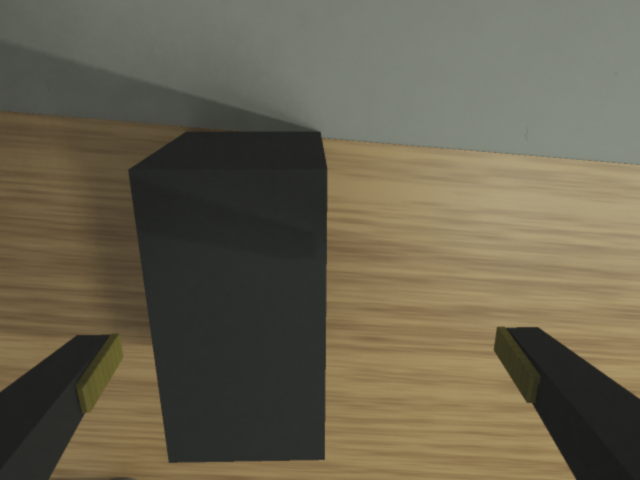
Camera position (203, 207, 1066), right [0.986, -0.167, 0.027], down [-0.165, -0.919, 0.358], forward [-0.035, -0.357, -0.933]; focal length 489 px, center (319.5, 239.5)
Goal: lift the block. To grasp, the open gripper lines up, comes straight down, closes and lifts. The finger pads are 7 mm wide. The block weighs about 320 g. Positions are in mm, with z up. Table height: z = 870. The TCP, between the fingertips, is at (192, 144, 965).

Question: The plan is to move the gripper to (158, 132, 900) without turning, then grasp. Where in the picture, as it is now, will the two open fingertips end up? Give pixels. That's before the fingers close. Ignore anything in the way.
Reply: (103, 288) and (342, 284)

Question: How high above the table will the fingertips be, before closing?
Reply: 30 mm

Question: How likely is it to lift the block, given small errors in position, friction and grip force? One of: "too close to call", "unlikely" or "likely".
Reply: likely

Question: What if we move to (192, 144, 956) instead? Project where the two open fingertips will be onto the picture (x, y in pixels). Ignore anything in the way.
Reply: (135, 324) and (481, 318)

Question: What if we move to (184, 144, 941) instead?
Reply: (125, 301) and (436, 296)

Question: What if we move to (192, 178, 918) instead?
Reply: (141, 162) and (434, 159)

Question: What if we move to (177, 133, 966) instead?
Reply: (73, 393) and (437, 385)
